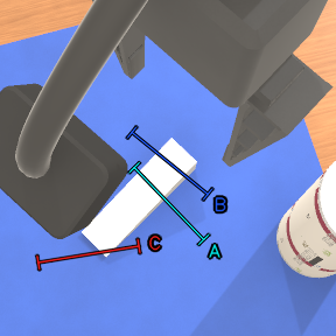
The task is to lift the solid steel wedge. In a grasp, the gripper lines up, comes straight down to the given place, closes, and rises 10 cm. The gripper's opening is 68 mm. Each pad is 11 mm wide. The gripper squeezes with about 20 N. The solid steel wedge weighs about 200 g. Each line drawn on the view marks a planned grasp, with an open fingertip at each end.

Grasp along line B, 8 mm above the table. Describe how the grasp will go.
It's held firmly, and lifts cleanly.
